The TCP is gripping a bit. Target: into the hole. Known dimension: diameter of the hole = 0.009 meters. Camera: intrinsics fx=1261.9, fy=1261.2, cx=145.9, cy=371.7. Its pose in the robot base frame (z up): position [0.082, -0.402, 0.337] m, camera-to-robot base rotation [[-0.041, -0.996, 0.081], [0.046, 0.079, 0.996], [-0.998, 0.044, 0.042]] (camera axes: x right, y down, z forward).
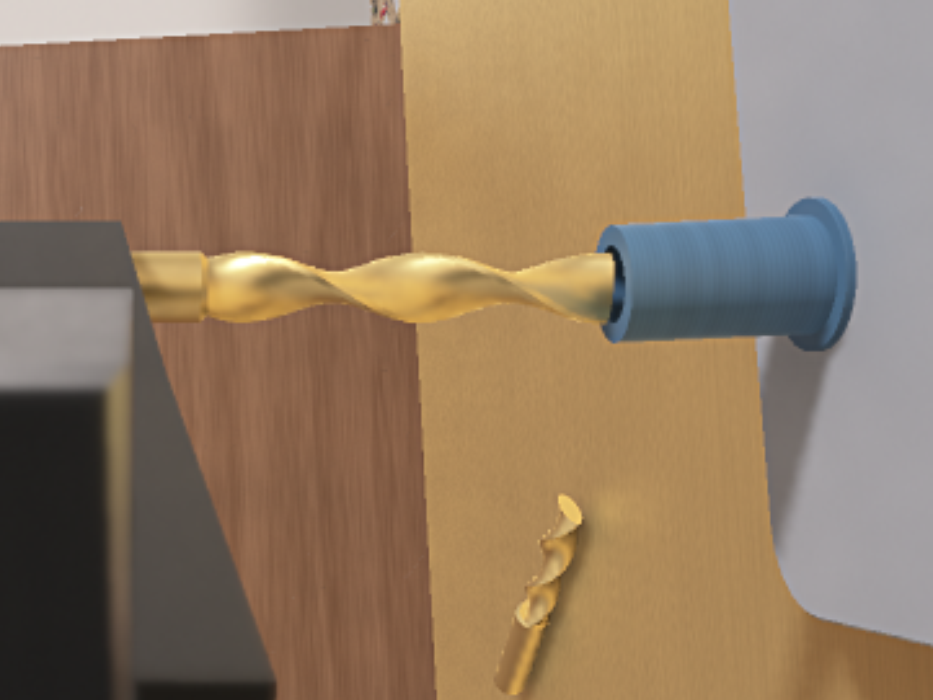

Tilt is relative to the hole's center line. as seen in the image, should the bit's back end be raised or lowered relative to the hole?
it should be lowered.

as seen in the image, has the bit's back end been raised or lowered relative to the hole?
it's been raised.

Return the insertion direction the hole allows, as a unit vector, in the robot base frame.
[0.00, 0.00, -1.00]

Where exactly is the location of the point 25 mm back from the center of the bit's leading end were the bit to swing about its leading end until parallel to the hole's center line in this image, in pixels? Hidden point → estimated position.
(392, 298)

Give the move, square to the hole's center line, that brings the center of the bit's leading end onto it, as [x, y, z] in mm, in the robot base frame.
[0.4, -0.5, 0.0]

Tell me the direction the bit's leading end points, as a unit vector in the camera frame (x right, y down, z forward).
[1.00, 0.00, -0.02]

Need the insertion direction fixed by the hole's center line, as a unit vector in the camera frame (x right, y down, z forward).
[1.00, -0.04, -0.04]

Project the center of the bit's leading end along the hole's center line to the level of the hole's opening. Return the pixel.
(611, 288)

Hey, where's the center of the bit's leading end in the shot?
(607, 288)

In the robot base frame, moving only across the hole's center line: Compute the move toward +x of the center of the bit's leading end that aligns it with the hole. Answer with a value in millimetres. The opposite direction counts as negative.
0

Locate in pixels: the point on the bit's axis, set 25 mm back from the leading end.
(393, 287)

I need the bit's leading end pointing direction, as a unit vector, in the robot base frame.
[-0.05, 0.03, -1.00]

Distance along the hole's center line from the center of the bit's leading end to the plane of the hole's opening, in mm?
0 mm

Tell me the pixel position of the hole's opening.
(612, 284)
